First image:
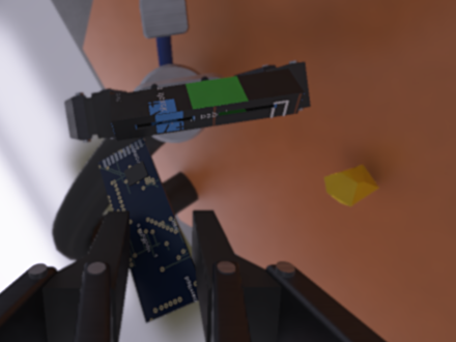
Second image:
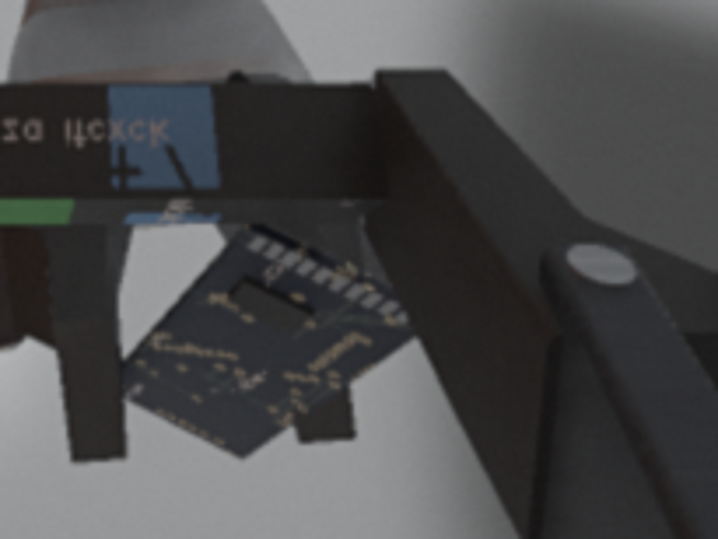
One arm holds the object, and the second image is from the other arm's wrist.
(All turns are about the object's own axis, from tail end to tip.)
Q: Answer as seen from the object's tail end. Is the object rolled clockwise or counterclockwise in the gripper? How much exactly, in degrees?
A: 24.7° counterclockwise

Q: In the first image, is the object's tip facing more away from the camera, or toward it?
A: away
